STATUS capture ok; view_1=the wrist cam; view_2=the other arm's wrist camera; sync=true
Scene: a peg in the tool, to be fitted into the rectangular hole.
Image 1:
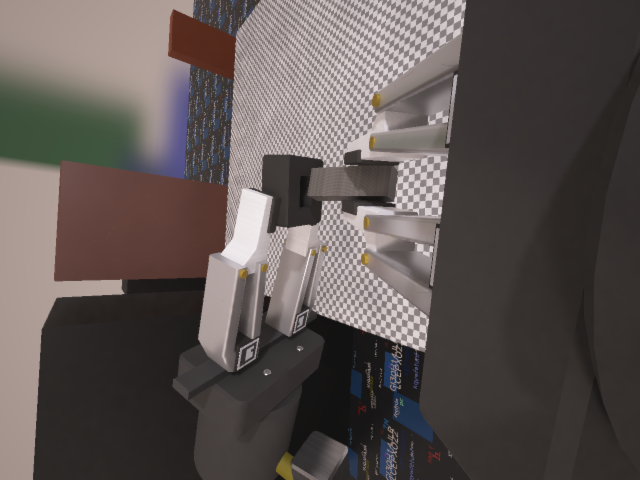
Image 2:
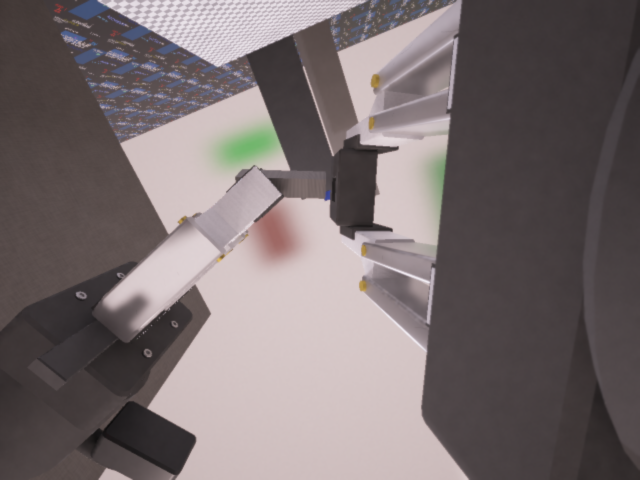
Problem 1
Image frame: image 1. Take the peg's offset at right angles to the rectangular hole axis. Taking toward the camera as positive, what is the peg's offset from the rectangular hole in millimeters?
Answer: -2 mm
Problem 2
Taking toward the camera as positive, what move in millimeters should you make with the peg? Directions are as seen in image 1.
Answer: 2 mm
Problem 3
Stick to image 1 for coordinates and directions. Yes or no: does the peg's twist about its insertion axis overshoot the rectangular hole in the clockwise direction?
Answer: Yes
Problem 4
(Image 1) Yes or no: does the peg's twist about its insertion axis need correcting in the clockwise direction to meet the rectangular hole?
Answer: No
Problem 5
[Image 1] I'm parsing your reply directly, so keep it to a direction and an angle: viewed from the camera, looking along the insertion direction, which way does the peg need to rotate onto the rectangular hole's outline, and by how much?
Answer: counterclockwise 17°
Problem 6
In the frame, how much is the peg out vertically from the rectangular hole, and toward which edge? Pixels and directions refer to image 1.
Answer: 4 mm, toward the top edge
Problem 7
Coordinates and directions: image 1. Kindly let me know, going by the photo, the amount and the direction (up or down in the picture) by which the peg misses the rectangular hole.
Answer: Up, 4 mm
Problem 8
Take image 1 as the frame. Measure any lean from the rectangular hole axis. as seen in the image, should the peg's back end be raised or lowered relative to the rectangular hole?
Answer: it should be lowered.
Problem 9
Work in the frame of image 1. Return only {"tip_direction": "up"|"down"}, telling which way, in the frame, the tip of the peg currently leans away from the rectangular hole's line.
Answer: {"tip_direction": "down"}
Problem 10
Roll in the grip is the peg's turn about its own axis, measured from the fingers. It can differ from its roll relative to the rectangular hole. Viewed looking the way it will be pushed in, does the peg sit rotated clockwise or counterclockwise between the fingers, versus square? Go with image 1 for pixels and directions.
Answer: clockwise
